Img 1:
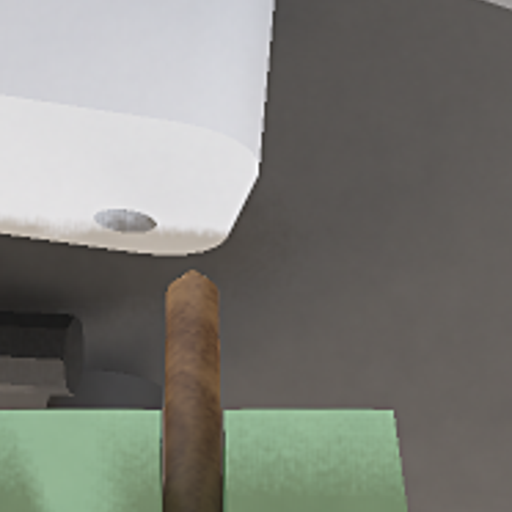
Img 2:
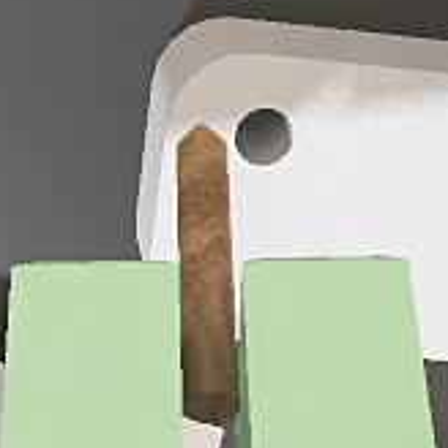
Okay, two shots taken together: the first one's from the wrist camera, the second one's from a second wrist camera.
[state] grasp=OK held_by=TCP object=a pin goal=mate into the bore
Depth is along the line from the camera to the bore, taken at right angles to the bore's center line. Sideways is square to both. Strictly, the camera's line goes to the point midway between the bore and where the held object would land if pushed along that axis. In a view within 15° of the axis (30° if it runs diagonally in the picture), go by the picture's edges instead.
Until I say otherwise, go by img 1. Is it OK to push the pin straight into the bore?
Not yet. Tilt the pin's rear end 3° left and 30° away from the camera, pivoting on its tip. Shift the pin 7 mm left and 2 mm towards the camera. Then slide it straight in.
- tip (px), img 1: x=192, y=274
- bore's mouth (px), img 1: x=125, y=221
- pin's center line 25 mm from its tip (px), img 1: x=192, y=465
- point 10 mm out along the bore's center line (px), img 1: x=113, y=317
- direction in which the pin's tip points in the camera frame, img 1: [0.00, -0.70, 0.71]
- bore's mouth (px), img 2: x=264, y=137
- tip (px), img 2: x=201, y=126
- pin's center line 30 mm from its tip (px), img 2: x=209, y=375
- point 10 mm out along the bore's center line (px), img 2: x=280, y=167
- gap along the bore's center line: 4 mm
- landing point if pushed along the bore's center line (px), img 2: x=196, y=115
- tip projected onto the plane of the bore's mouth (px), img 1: x=196, y=237

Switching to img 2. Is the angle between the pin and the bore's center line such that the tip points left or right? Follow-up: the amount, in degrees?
right, 17°

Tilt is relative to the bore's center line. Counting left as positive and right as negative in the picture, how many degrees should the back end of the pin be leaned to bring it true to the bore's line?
-17°

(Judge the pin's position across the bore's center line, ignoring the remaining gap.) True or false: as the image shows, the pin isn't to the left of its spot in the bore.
False

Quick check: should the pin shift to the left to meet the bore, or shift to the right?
It should shift to the right.
